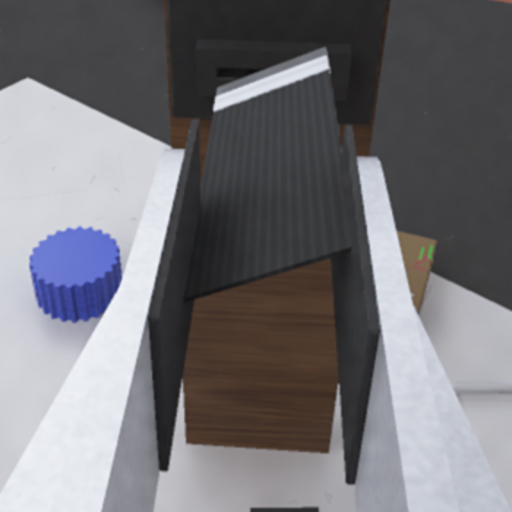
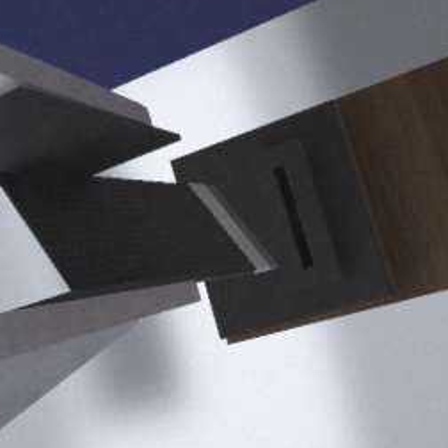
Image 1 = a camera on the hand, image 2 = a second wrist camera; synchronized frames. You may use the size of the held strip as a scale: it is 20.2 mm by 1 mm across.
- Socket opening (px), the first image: [271, 75]
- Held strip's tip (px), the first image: [271, 70]
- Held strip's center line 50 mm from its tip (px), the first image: [267, 229]
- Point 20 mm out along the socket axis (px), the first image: [269, 131]
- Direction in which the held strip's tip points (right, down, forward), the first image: [0.07, -0.48, 0.88]
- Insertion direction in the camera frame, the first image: [0.08, -0.58, 0.81]
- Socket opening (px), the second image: [293, 215]
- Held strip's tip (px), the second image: [243, 226]
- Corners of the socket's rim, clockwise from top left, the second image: [273, 167], [283, 164], [314, 265], [304, 268]
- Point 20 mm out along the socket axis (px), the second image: [266, 212]
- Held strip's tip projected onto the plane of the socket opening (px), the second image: [259, 226]
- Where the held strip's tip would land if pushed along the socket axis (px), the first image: [272, 40]
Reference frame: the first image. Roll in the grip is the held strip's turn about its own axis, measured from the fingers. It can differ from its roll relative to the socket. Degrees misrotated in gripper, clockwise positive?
-24°
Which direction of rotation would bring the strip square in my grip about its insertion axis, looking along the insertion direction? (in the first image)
Clockwise
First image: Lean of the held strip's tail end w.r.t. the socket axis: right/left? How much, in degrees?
0°
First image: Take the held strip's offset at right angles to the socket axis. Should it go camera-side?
No.
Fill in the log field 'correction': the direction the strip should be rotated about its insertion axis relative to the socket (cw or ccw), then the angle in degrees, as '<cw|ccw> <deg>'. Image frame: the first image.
cw 24
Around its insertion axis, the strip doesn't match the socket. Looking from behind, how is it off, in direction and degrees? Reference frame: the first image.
Counter-clockwise by 24°
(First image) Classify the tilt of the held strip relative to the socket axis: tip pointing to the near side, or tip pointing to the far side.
Far side
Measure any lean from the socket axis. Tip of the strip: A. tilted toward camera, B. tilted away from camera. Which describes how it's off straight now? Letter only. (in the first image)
B
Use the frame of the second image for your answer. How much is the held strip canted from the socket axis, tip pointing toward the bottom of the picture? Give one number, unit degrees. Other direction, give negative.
-1
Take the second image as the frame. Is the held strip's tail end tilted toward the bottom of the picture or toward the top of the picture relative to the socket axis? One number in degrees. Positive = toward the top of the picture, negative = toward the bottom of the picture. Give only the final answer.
-1
